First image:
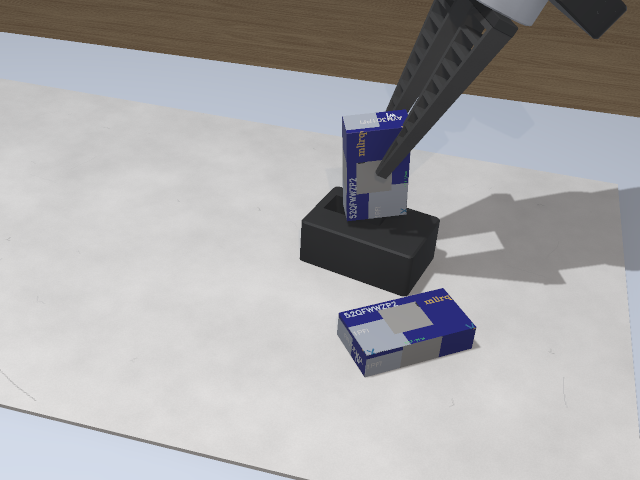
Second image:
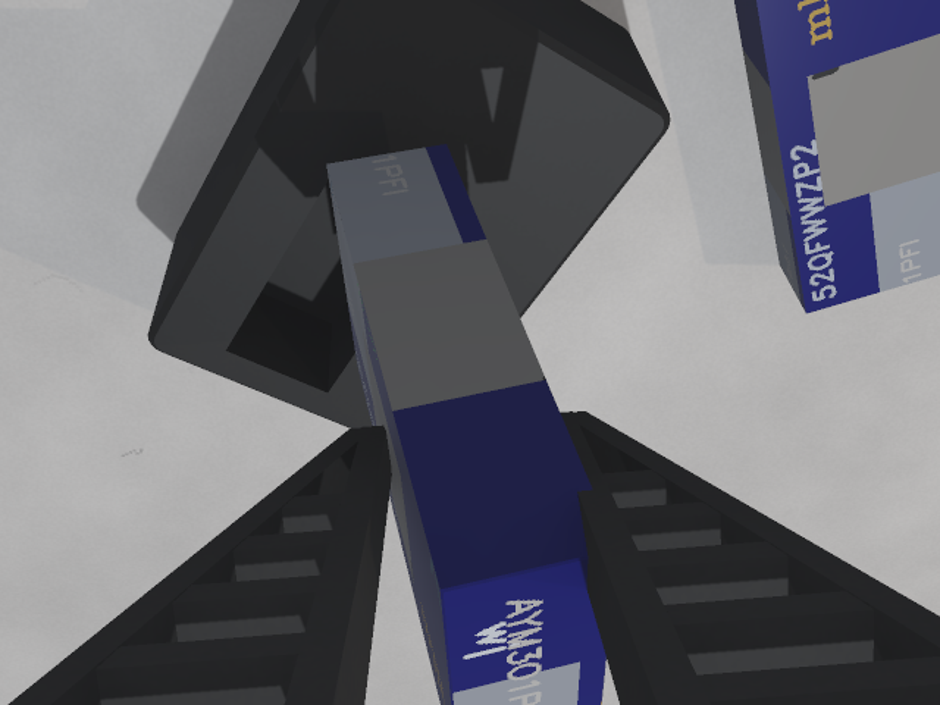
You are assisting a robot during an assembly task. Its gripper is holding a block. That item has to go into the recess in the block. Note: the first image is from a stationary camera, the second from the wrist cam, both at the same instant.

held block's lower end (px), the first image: (374, 209)
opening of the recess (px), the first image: (357, 210)
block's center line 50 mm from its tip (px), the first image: (375, 150)
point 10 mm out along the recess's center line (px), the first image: (358, 197)
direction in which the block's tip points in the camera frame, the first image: [0.02, 0.69, 0.72]
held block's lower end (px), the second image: (398, 261)
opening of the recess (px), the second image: (333, 285)
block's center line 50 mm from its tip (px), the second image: (477, 513)
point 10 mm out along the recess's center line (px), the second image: (331, 321)
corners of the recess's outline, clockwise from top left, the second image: (340, 160), (449, 216), (327, 393), (225, 350)
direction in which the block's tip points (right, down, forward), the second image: [-0.24, -0.67, 0.70]
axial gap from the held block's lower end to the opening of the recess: 8.0 mm
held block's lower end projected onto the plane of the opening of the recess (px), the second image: (397, 234)
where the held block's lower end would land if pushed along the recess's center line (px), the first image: (373, 219)
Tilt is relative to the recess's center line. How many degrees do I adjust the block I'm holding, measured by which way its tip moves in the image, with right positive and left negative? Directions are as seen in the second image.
10°
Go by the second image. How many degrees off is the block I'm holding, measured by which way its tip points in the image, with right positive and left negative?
-10°
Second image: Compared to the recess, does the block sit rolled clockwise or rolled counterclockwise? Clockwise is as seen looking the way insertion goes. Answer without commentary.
counterclockwise
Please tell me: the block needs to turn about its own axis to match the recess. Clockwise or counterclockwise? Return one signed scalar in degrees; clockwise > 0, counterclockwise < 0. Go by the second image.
35
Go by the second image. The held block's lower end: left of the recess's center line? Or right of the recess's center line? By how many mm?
right, 10.1 mm
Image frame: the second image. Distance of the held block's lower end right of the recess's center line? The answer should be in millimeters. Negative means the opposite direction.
10.1
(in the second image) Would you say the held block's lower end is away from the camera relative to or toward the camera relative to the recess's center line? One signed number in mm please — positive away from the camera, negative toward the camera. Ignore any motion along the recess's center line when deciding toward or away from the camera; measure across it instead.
-10.2
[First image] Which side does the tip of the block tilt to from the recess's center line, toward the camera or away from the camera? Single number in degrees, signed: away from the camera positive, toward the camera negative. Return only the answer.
11
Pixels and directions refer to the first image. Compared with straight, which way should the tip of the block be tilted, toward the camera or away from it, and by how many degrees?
Toward the camera, 11°
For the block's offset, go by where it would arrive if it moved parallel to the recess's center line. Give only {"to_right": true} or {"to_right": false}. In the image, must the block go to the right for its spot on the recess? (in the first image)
{"to_right": false}
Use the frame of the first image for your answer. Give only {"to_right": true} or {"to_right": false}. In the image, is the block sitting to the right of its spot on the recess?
{"to_right": true}
